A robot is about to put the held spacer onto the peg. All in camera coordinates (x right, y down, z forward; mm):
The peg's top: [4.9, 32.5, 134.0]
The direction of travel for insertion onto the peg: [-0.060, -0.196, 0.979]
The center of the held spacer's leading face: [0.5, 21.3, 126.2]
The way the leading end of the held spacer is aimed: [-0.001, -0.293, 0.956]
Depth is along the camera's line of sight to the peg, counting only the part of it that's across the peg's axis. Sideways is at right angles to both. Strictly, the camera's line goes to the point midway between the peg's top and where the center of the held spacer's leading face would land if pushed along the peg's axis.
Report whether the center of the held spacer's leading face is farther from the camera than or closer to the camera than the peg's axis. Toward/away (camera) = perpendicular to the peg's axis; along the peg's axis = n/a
Closer

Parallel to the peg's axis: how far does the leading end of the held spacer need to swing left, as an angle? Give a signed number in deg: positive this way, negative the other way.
4

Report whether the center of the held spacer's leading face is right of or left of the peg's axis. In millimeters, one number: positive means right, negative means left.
-2

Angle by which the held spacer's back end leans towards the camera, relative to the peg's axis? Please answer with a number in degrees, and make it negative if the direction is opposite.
-5
